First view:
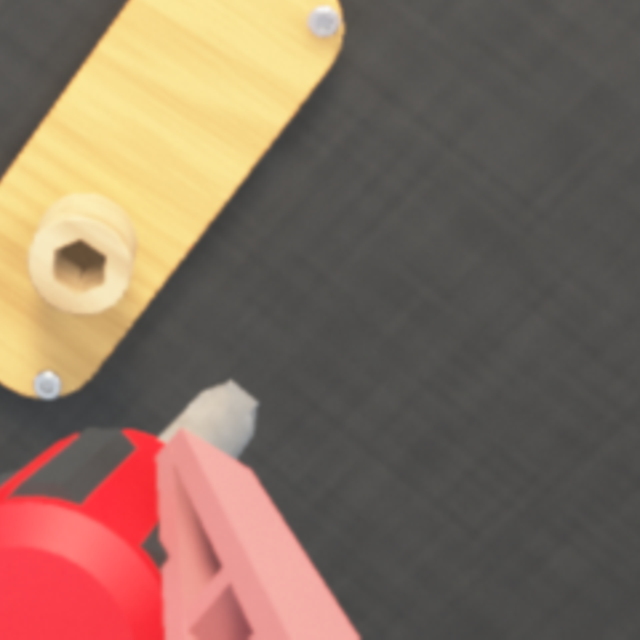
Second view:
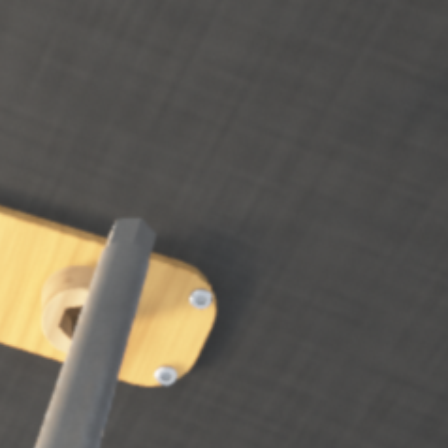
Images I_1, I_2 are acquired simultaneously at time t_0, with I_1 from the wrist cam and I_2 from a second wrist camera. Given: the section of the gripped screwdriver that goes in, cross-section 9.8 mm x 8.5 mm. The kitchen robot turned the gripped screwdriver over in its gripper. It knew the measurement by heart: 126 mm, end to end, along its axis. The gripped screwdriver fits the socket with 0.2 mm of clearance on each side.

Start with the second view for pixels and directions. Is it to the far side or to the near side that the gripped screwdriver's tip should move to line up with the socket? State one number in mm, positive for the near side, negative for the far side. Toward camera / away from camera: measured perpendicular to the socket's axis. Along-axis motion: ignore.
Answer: -27

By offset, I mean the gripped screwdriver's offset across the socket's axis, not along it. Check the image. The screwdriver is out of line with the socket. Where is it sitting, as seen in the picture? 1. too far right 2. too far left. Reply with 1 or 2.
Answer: 1

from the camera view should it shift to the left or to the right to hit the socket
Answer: to the left

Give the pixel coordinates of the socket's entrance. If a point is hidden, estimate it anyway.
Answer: (79, 323)

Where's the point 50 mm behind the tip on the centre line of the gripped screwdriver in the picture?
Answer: (84, 392)

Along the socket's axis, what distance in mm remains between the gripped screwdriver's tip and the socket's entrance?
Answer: 14 mm

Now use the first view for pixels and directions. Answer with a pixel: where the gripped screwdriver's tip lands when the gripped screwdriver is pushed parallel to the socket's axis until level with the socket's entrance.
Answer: (230, 373)

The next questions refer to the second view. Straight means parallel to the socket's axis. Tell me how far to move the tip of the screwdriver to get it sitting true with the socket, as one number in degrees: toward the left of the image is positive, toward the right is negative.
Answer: 14.9°

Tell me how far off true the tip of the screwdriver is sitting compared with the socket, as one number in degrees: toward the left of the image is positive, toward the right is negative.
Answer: -14.9°

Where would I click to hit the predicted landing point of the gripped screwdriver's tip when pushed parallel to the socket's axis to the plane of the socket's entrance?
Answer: (127, 207)

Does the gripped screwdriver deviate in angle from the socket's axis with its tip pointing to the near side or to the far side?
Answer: Near side

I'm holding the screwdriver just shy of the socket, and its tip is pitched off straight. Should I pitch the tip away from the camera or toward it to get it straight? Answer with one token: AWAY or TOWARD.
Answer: AWAY

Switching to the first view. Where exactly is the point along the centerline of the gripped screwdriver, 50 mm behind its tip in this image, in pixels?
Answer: (176, 476)

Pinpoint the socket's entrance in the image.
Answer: (78, 267)

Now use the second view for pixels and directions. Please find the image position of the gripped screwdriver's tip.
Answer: (133, 233)

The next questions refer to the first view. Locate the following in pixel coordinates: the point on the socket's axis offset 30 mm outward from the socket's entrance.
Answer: (56, 339)

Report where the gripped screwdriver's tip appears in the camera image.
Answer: (228, 411)

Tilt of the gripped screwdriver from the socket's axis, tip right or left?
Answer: Right

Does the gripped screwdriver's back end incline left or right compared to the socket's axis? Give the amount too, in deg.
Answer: Left, 8.9 deg
